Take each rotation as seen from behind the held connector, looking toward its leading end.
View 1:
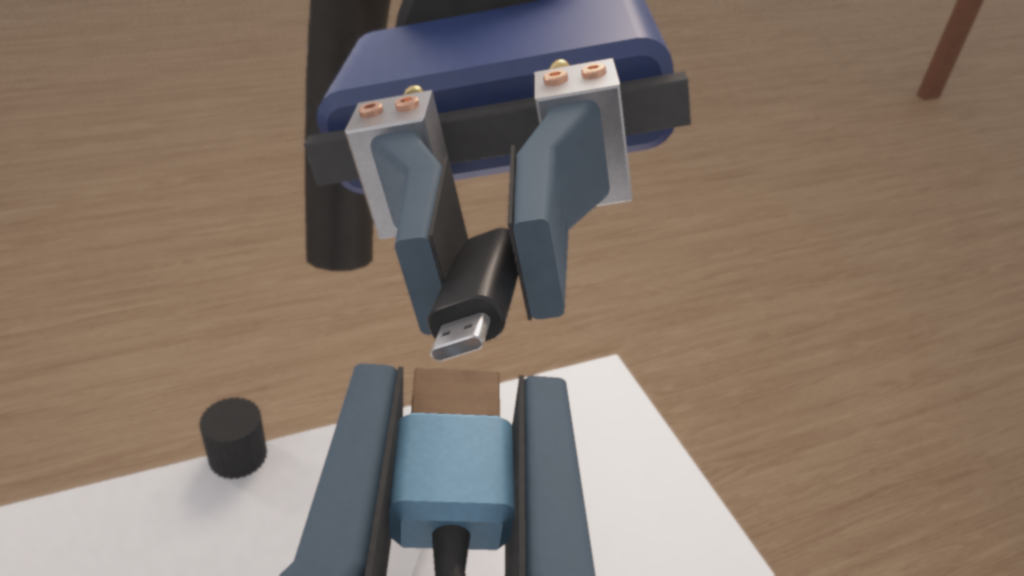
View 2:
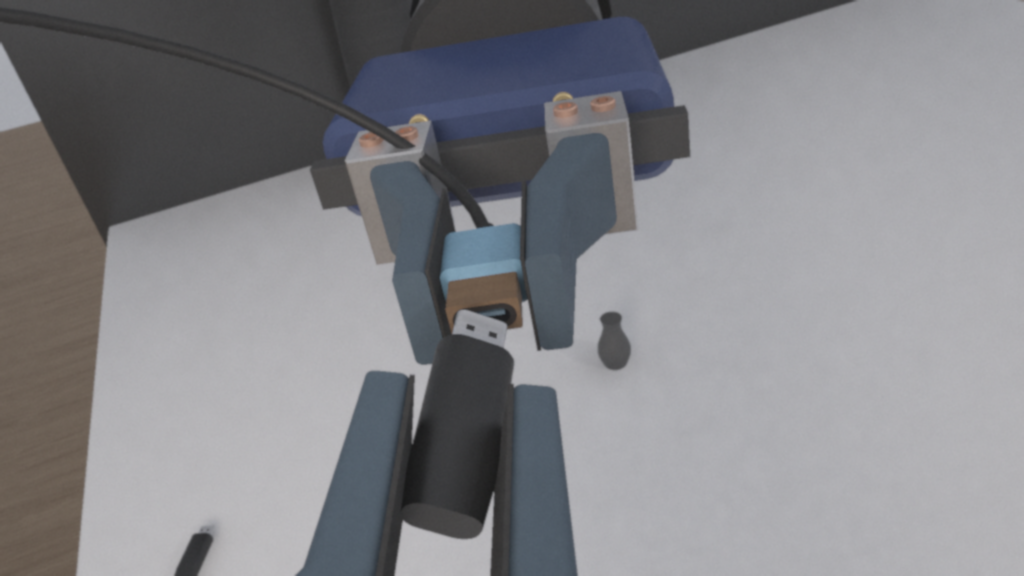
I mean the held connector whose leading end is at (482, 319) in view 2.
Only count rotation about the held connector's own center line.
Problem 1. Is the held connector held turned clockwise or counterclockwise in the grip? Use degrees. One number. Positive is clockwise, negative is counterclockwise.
14
